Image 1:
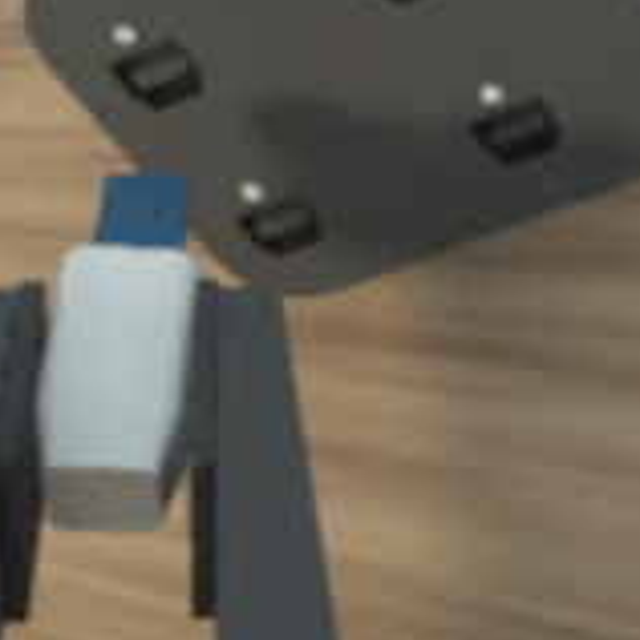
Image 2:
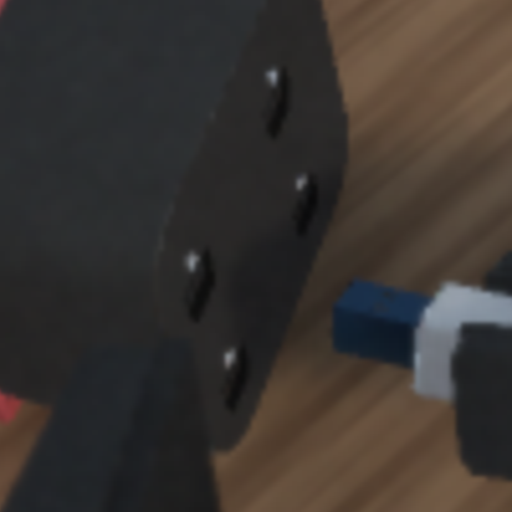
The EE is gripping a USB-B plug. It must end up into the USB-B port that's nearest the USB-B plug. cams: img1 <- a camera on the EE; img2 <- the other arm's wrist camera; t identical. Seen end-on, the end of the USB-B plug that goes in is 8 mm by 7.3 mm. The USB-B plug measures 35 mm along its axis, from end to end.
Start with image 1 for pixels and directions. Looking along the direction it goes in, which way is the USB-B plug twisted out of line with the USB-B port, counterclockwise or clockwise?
It's twisted 32° clockwise out of line.
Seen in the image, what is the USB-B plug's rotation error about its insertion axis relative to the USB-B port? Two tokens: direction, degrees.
clockwise 32
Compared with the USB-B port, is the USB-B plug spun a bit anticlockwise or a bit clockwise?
clockwise
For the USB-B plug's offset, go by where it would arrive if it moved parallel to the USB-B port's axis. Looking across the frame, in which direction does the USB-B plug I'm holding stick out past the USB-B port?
To the right.
